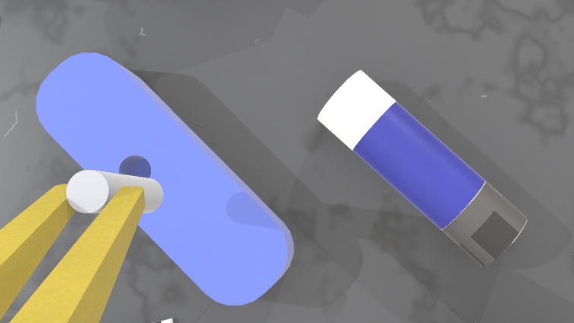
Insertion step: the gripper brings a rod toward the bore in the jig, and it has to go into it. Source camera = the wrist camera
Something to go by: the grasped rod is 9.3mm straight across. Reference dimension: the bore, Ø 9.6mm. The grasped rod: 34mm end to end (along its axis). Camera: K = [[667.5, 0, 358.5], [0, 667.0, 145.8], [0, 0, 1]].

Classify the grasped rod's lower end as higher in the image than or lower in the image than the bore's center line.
Lower
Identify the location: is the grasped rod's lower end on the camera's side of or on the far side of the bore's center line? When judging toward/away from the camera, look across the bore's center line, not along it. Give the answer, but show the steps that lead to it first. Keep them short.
Tip at x=146, y=195, bore at x=134, y=171
Gap along the axis ≈ 22.1 mm
Pushed straight in, it lands at x=168, y=197
Its miss has a component of 38.0 px towards the camera
Scale that way ≈ 3.38 px/mm
Offset = 38.0 / 3.38 = 11.2 mm
So: Camera's side
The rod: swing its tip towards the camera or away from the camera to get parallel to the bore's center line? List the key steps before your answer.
Tip at x=146, y=195
30 mm back along its center line: x=95, y=191
If it were straight, that would be at x=104, y=191
The difference has a component of 9.1 px away from the camera
At about 4.59 px/mm, that's 9.1 / 4.59 = 2.0 mm
Its back end leans asin(2.0 / 30) = 4° that way, so its tip points towards the camera
So: Away
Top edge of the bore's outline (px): x=137, y=155
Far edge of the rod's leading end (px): x=129, y=193
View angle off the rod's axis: 21°
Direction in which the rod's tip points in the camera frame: [0.05, 0.10, 0.99]
